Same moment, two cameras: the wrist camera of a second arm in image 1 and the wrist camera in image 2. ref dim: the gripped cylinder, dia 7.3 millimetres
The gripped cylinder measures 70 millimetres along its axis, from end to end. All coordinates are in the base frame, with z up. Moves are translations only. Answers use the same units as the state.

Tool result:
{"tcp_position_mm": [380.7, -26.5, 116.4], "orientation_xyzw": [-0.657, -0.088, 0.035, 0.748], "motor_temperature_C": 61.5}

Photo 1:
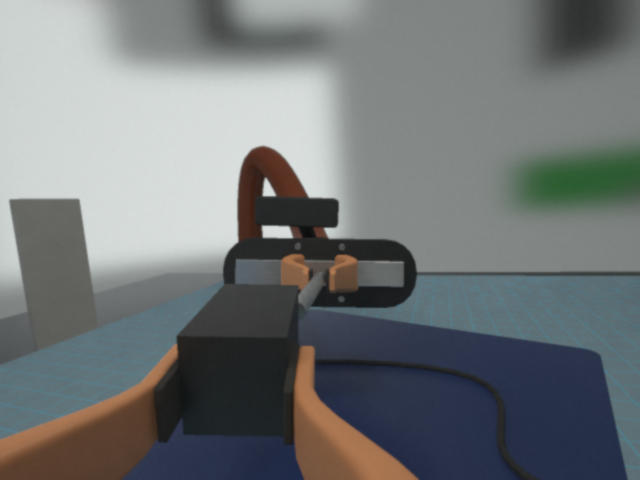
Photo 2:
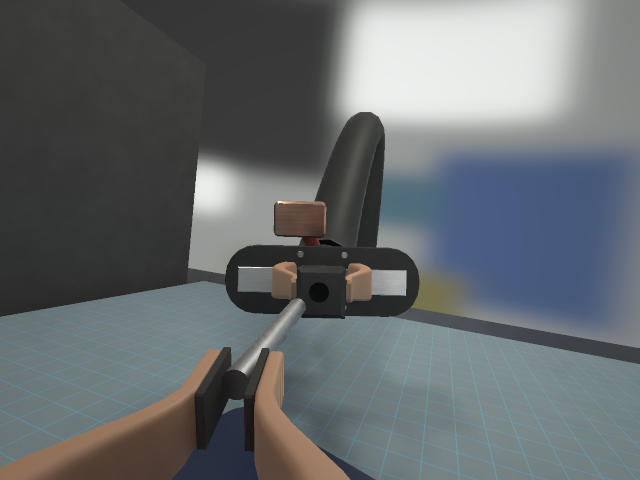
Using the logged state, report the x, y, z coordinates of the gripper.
[380.7, -26.5, 116.4]
